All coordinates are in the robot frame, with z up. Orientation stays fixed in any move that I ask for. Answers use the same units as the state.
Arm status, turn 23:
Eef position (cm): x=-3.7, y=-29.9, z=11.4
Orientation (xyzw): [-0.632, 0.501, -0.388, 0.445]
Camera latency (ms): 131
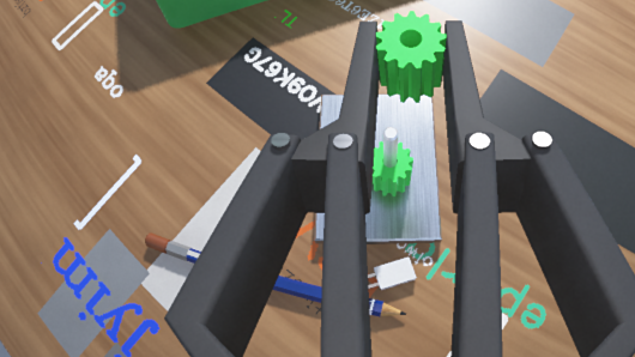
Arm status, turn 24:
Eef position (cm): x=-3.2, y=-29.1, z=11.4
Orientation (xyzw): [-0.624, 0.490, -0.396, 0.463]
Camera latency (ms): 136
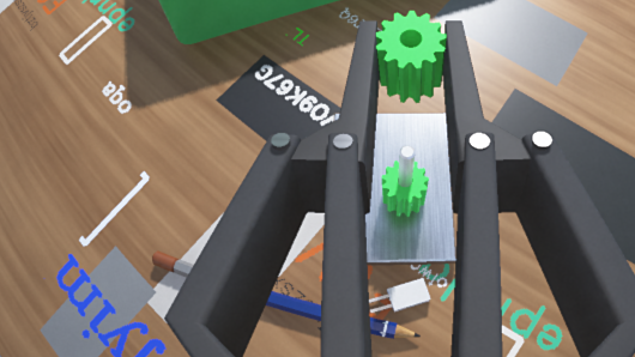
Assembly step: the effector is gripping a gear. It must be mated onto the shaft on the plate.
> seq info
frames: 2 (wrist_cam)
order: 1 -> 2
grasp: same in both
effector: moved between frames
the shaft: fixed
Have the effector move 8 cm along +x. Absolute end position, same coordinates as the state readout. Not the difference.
x=4.8, y=-29.1, z=11.4

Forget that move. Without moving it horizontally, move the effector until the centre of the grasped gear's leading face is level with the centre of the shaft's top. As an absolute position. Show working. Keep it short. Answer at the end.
Now at x=-3.2, y=-29.1, z=11.4
Move by x=0.0, y=0.0, z=-4.3
x: -3.2 + 0.0 = -3.2
y: -29.1 + 0.0 = -29.1
z: 11.4 - 4.3 = 7.1
Final answer: x=-3.2, y=-29.1, z=7.1
